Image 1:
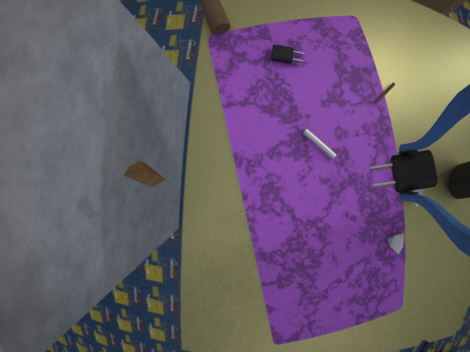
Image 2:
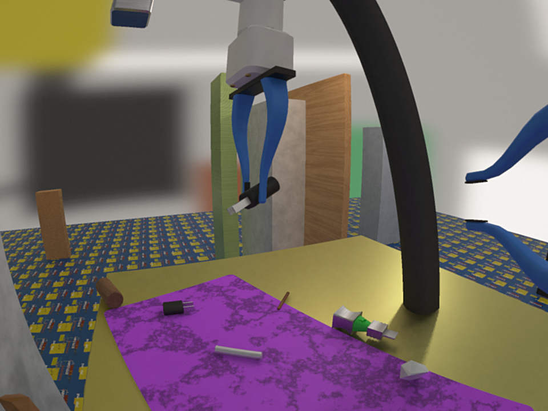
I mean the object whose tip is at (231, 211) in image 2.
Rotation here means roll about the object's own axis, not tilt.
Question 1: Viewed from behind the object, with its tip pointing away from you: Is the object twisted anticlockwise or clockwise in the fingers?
Clockwise
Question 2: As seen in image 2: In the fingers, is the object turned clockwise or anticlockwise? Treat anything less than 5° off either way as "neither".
Anticlockwise
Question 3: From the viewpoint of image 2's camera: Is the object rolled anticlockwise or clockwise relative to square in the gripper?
Anticlockwise
